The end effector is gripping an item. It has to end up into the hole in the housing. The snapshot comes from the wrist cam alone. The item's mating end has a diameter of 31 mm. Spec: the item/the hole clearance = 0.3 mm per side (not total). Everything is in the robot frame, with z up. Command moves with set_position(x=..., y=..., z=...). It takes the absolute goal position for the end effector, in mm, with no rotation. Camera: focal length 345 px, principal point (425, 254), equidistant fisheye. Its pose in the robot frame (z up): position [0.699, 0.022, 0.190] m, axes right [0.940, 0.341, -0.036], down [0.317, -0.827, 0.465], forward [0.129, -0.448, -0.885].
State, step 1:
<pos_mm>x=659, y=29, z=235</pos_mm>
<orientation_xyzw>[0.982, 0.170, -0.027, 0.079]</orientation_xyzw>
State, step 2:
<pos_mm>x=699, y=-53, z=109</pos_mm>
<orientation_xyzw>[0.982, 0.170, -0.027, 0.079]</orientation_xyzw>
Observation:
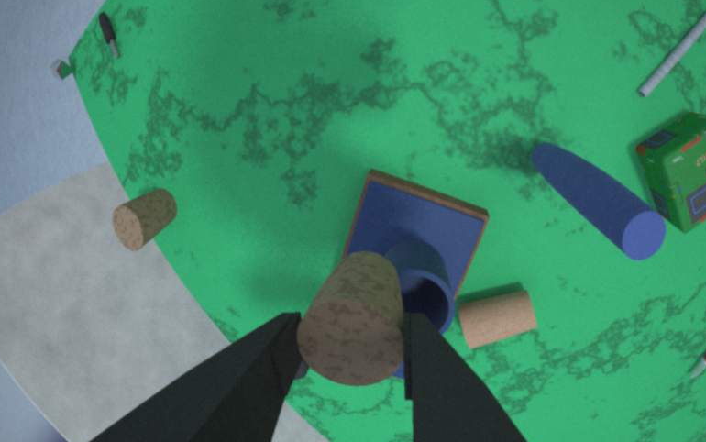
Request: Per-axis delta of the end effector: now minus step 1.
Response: x=40, y=-82, z=-126
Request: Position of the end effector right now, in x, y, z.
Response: x=699, y=-53, z=109
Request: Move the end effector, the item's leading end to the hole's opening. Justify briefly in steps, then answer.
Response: Now at x=699, y=-53, z=109
Move by x=23, y=-9, z=-4
x: 699 + 23 = 722
y: -53 - 9 = -62
z: 109 - 4 = 105
Answer: set_position(x=722, y=-62, z=105)
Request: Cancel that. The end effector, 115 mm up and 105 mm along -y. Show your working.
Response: Now at x=699, y=-53, z=109
Move by x=0, y=-105, z=115
x: 699 + 0 = 699
y: -53 - 105 = -158
z: 109 + 115 = 224
Answer: set_position(x=699, y=-158, z=224)
